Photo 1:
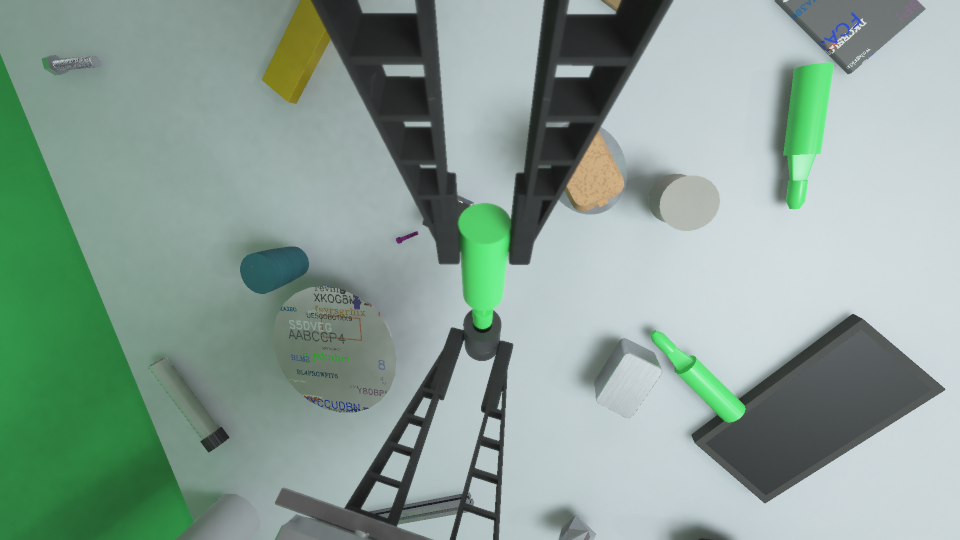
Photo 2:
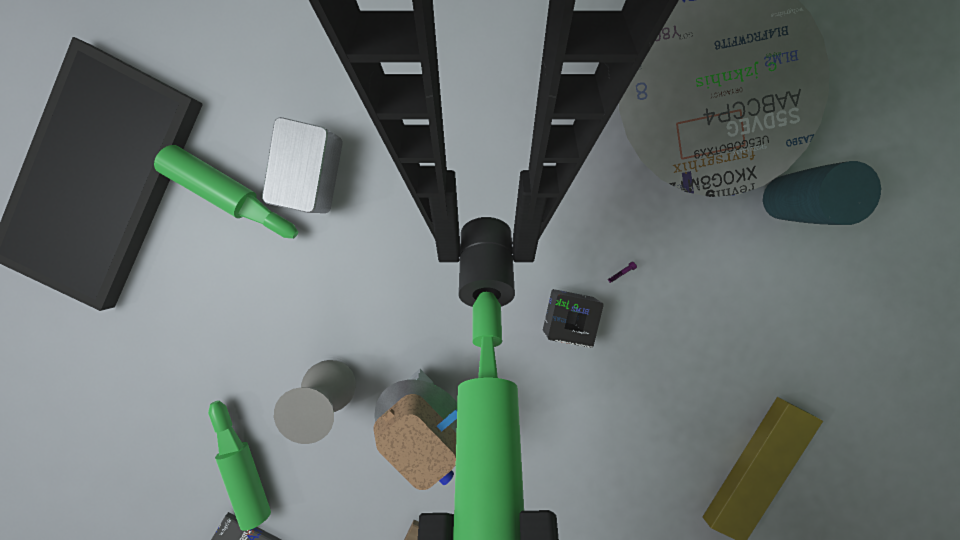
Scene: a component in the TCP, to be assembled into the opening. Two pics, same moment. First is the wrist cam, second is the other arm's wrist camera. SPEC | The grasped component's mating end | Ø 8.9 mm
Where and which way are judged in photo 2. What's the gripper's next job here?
It's lined up and straight, so push it straight in.
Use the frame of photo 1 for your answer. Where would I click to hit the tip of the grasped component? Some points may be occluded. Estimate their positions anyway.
(482, 323)
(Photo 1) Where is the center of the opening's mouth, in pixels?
(482, 324)
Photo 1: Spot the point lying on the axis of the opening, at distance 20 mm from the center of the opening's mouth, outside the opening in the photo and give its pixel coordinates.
(482, 304)
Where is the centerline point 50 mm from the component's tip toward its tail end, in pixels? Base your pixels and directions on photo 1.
(483, 265)
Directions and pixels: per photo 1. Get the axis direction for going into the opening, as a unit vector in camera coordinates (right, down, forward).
[-0.01, 0.54, 0.84]
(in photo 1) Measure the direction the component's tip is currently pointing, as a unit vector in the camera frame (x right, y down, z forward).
[-0.01, 0.54, 0.84]
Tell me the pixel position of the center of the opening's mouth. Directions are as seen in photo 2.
(486, 295)
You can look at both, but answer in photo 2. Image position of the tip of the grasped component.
(486, 295)
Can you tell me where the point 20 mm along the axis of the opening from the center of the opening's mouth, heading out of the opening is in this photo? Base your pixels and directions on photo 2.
(487, 354)
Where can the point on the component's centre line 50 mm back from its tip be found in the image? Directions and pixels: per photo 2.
(488, 469)
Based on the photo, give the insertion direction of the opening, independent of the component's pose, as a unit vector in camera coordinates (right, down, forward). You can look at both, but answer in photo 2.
[0.00, -0.82, 0.57]
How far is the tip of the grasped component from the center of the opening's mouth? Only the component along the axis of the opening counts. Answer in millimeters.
0 mm
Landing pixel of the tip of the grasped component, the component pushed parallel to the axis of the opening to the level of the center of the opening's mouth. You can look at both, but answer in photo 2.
(486, 295)
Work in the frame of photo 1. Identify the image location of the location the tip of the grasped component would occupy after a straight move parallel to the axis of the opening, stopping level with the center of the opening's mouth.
(482, 324)
